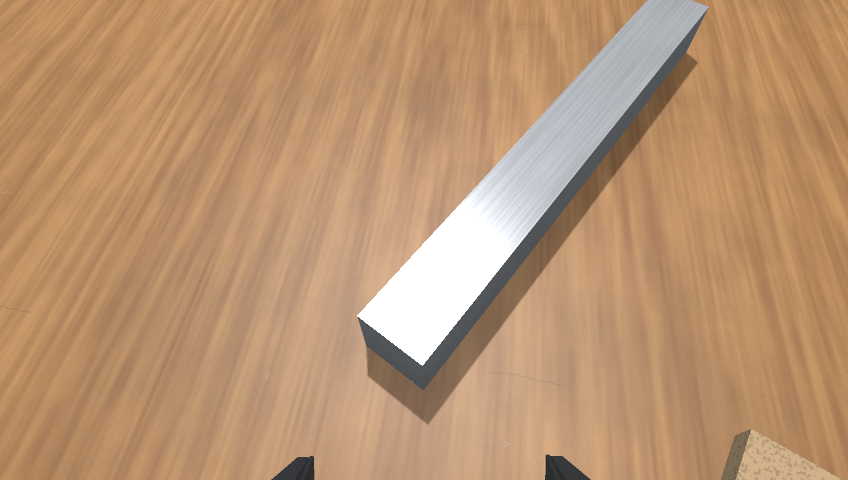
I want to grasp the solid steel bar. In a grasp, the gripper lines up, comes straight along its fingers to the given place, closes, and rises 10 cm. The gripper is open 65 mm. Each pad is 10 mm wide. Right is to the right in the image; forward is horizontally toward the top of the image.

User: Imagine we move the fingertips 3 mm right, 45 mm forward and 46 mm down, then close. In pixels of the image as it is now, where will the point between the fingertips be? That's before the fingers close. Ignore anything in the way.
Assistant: [436, 367]

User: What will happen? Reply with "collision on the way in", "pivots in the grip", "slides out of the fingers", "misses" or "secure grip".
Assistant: slides out of the fingers

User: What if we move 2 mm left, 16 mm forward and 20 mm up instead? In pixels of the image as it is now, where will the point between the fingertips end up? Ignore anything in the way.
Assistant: [421, 396]

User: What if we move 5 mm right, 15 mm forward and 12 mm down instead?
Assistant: [443, 425]
